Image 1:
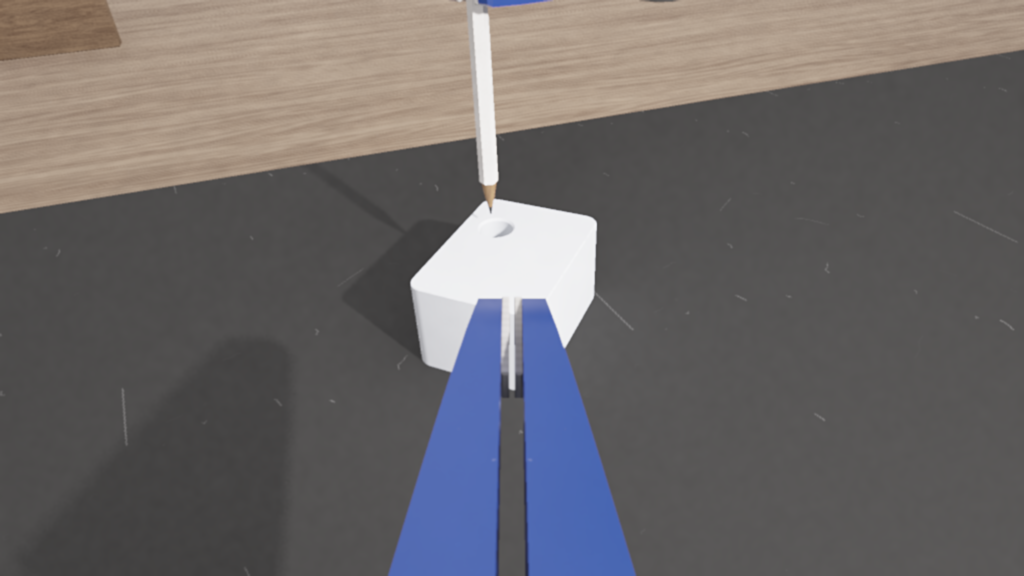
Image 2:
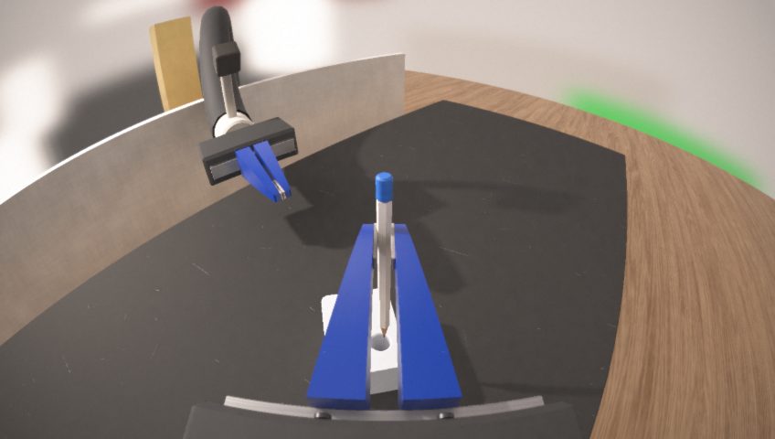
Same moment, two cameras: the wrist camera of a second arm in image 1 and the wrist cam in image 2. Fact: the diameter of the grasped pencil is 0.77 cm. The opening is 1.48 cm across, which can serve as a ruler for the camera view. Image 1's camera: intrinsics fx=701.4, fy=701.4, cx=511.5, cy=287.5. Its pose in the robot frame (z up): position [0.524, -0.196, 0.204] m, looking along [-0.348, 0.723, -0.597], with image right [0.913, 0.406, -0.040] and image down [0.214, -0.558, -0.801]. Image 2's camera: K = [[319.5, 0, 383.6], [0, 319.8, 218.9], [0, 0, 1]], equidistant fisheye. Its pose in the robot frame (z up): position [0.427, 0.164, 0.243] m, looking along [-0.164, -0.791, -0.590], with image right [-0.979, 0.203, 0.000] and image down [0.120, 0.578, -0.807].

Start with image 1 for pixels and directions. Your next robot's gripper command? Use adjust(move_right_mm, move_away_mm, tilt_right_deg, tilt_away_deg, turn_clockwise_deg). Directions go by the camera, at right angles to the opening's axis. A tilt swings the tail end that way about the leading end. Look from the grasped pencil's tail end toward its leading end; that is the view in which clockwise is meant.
adjust(2.0, -1.4, 0, 0, 0)
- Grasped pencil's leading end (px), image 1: x=490, y=213
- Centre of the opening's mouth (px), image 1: x=496, y=227
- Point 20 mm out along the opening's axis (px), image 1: x=493, y=187
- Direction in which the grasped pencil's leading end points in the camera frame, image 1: [0.04, 0.80, 0.60]
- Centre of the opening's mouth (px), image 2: x=380, y=341
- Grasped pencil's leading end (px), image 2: x=384, y=337
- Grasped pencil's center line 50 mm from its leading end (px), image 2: x=384, y=292
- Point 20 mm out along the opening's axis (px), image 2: x=380, y=326
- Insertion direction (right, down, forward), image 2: [0.00, 0.81, 0.59]
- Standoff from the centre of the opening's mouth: 6.5 mm
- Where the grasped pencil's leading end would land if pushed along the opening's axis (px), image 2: x=384, y=341
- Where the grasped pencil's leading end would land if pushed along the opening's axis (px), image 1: x=491, y=226
